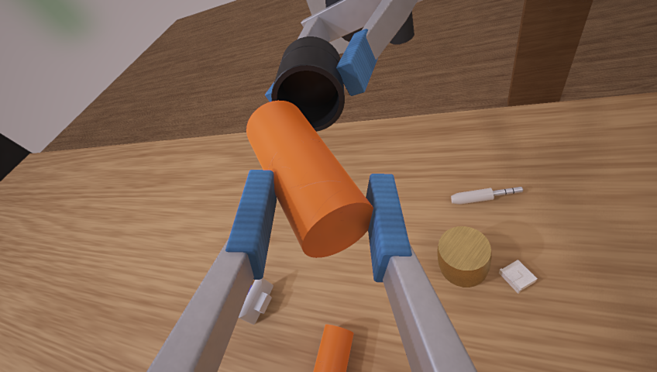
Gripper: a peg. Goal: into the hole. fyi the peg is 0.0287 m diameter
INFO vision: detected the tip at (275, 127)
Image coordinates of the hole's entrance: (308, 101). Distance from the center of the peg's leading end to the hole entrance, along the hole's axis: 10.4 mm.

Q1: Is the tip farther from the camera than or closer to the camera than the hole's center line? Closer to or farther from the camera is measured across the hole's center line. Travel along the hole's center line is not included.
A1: Farther

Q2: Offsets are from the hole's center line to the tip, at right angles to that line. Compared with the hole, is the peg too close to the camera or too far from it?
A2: Too far

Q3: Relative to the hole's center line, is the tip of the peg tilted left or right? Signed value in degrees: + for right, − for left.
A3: -26.7

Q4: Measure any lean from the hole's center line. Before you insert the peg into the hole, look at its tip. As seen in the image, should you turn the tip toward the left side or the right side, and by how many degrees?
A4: The right side, 26.7 degrees

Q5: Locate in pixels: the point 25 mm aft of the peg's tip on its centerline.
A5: (295, 158)

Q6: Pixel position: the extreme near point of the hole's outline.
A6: (314, 71)

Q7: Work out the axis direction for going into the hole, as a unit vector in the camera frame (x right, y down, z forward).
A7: [0.00, -0.69, 0.72]

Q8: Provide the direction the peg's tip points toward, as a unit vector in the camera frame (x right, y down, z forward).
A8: [-0.44, -0.67, 0.60]

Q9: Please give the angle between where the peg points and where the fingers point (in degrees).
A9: 26.9

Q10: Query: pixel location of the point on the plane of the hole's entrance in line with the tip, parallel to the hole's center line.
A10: (278, 116)
